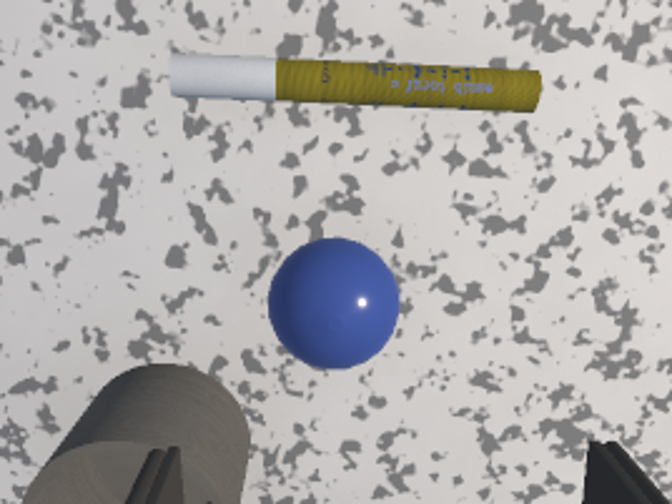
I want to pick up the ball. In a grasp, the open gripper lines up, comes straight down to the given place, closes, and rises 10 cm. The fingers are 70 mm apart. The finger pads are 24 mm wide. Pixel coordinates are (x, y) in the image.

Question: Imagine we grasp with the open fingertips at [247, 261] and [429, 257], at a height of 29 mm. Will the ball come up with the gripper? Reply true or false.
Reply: true
